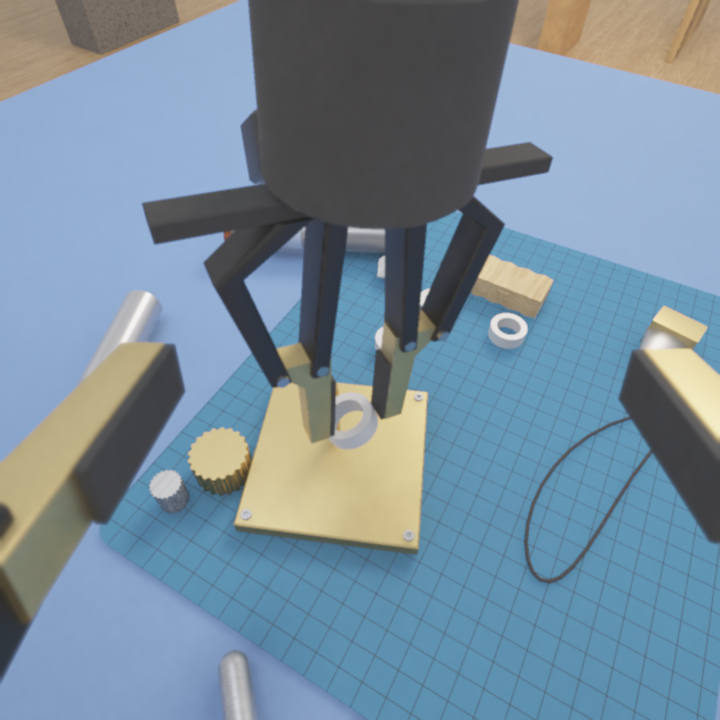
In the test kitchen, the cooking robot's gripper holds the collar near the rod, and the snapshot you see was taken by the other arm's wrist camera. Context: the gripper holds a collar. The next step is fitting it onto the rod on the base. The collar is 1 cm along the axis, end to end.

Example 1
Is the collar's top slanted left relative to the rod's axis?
Yes
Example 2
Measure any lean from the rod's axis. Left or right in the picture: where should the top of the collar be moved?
Right
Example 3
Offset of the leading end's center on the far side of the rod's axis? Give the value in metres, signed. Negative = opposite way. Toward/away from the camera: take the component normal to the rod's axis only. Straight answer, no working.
-0.0298
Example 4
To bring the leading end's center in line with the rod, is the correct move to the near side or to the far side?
Far side
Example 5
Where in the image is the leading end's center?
(353, 426)
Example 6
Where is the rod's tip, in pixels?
(331, 386)
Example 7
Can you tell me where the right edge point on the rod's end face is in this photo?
(338, 386)
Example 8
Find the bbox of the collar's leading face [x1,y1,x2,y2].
[328, 403, 378, 449]
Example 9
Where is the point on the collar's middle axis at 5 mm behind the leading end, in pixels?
(349, 420)
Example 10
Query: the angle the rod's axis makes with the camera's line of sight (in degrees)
36
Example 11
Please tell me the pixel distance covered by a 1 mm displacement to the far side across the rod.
1.6
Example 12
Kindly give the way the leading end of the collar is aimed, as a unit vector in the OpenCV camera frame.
[0.33, 0.61, 0.72]
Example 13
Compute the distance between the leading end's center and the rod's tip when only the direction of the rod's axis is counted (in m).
0.0096
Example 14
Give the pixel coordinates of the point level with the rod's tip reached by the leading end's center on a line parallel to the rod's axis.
(353, 437)
